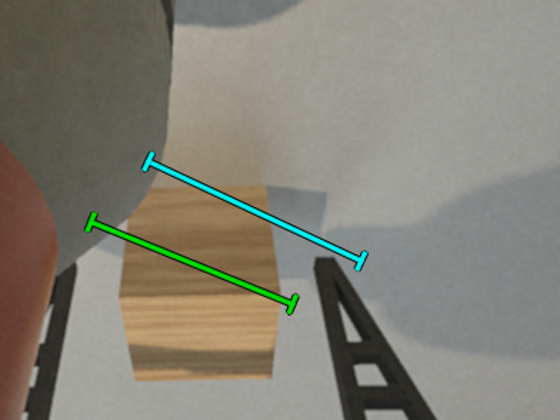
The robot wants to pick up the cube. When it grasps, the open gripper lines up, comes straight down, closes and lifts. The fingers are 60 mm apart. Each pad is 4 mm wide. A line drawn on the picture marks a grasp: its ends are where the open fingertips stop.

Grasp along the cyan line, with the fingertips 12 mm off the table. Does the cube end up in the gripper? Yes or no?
No
